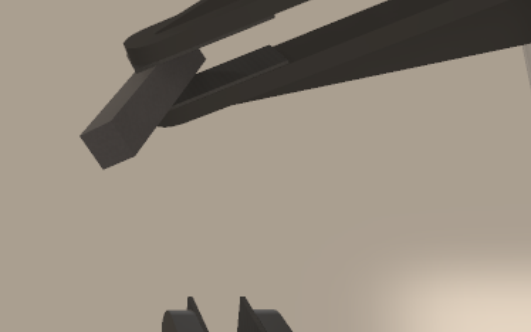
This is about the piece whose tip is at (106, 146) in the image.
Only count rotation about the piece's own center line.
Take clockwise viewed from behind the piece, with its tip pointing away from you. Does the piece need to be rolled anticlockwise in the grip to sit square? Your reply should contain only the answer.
Yes
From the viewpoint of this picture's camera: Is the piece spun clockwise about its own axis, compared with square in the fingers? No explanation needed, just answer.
No
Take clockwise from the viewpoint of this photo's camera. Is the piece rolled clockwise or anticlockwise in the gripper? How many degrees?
Anticlockwise, 14.7 degrees
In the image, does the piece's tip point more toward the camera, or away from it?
Toward
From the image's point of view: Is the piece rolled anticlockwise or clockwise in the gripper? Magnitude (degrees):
Anticlockwise, 14.7 degrees
